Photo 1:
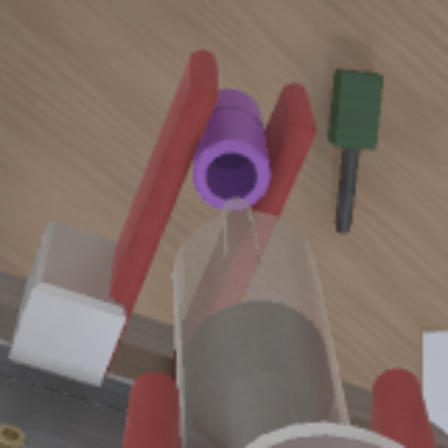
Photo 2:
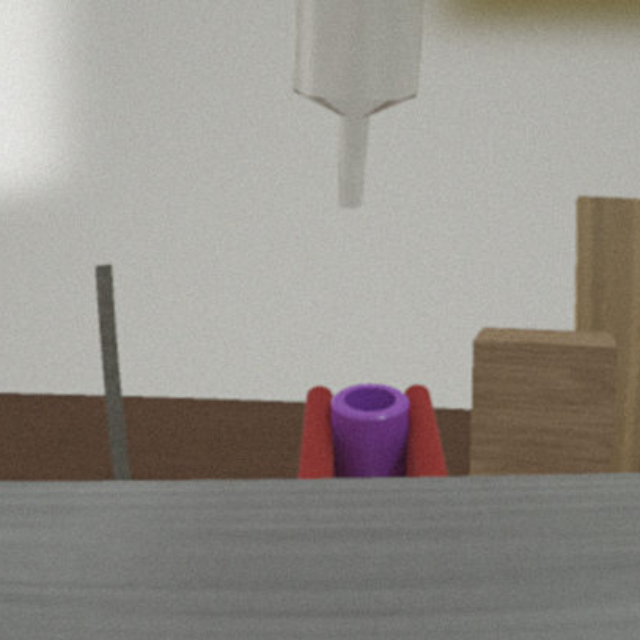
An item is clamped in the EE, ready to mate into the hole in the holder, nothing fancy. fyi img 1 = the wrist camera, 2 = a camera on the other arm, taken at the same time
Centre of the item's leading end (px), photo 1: (236, 209)
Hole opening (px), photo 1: (231, 176)
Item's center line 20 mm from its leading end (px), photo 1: (248, 299)
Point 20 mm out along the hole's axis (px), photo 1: (235, 238)
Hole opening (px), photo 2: (369, 399)
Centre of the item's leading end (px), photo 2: (349, 205)
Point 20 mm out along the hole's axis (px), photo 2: (369, 254)
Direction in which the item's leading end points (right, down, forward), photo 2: [-0.04, 0.82, 0.57]
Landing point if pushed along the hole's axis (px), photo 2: (352, 380)
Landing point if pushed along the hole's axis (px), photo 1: (231, 134)
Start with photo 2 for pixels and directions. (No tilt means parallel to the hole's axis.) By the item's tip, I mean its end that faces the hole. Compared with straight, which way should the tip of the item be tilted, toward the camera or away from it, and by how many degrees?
Toward the camera, 3.5°
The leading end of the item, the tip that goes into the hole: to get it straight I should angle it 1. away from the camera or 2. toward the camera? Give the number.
2
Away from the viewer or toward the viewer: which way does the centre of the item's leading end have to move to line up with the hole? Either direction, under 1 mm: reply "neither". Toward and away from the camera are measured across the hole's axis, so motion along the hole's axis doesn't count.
Toward
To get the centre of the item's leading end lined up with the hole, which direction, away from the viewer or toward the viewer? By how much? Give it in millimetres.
6 mm toward
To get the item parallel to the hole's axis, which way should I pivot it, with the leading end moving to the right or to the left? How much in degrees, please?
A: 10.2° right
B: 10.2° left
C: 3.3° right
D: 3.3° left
C
